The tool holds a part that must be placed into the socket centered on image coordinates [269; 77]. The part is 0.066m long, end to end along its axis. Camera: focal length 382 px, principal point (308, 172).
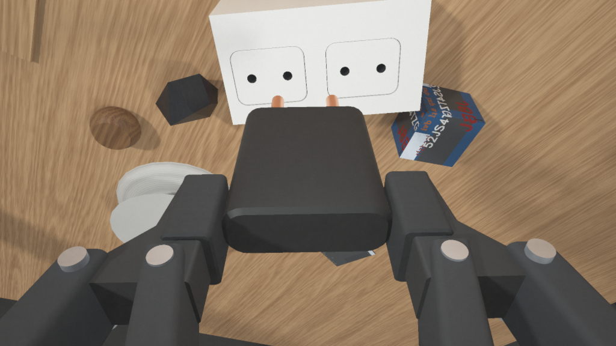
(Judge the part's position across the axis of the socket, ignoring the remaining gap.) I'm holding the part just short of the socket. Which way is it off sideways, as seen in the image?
Right.
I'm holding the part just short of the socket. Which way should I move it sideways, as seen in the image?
Left.
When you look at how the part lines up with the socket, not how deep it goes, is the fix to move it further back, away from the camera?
Yes
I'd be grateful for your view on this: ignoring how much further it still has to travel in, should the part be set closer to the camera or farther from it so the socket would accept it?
farther
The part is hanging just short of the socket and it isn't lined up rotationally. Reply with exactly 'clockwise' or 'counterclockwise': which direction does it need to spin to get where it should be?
counterclockwise
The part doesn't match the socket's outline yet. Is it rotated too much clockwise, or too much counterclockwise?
It's rotated too much clockwise.
